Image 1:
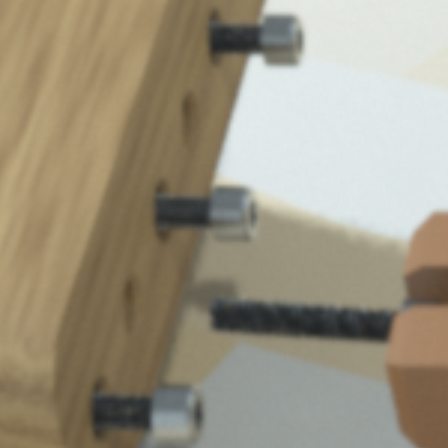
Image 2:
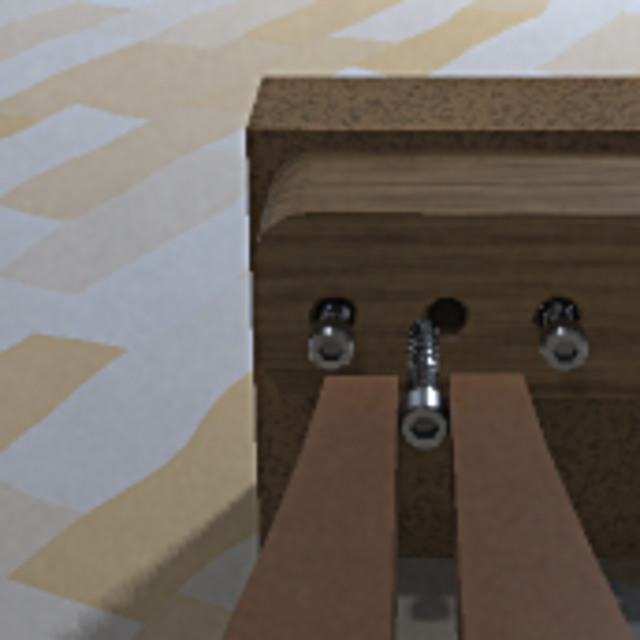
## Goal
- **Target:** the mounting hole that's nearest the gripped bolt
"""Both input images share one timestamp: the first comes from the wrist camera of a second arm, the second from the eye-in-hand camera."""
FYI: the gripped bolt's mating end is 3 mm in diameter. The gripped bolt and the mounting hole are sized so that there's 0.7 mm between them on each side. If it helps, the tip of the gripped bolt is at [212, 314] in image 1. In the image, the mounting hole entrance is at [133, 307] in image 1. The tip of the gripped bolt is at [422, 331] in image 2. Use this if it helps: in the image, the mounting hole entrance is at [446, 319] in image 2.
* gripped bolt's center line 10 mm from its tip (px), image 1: [339, 323]
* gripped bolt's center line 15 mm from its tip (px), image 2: [424, 410]
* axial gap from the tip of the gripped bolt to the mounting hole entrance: 7 mm
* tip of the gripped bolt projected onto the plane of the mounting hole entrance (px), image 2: [422, 302]
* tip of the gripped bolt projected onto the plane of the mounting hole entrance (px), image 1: [121, 311]

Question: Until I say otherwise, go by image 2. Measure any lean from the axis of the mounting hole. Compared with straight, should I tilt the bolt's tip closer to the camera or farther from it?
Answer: Farther from the camera.

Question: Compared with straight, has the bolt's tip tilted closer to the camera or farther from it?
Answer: Closer to the camera.

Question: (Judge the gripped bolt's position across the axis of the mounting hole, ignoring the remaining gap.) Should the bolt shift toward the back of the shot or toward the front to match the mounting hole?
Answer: Toward the back
